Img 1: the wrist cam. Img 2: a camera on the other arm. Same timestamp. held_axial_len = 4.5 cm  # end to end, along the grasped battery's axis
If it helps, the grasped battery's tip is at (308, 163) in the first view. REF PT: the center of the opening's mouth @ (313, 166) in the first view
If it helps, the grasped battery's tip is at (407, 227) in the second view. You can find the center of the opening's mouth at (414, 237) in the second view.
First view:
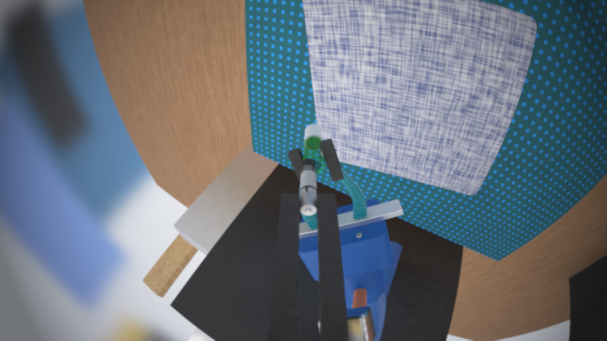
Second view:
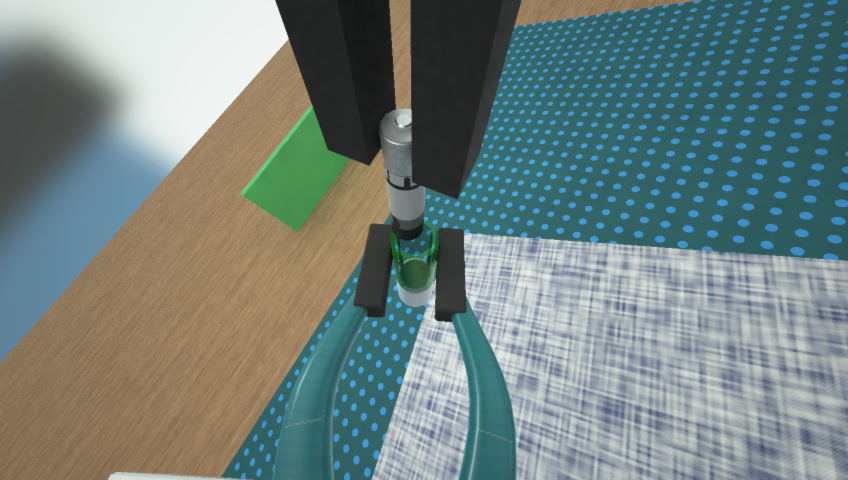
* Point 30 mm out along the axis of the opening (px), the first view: (313, 194)
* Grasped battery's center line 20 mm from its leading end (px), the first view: (308, 182)
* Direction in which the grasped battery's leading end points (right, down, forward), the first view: [0.00, -0.64, 0.77]
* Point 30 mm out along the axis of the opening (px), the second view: (414, 177)
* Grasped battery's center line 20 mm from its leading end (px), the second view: (406, 192)
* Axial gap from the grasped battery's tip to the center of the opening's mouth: 0 mm
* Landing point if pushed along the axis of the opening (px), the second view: (407, 227)
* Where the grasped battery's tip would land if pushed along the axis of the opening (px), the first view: (308, 163)

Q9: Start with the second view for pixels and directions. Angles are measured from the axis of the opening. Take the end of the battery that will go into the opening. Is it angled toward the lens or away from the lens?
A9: Away from the lens

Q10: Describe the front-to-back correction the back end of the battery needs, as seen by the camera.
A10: Leaning away from the camera

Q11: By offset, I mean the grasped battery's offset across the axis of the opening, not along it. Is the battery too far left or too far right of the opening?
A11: left

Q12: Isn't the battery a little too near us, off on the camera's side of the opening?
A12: No

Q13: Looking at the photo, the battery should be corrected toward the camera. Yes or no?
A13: Yes
